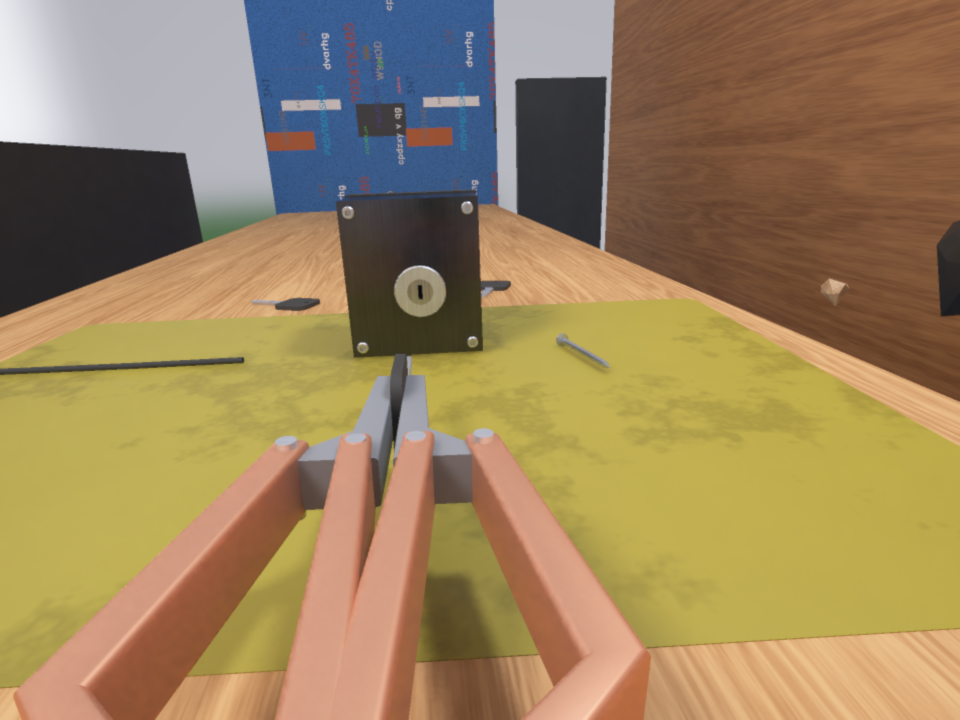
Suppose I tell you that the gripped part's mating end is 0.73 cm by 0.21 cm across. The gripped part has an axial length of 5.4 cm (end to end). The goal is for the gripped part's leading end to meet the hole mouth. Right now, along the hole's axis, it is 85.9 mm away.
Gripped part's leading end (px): (408, 359)
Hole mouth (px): (420, 292)
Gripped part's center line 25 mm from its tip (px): (404, 384)
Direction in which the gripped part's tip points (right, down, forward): [-0.07, -0.33, 0.94]
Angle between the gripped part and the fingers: 0°
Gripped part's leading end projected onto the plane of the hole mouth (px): (417, 304)
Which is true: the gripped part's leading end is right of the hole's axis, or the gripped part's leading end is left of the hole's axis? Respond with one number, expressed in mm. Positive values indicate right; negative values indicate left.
-1.5
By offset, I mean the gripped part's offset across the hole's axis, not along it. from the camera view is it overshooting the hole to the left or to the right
to the left
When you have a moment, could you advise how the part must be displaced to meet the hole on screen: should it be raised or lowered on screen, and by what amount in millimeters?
Raised, 6.4 mm
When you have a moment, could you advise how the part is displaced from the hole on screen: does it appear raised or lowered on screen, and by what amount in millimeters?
Lowered, 6.4 mm
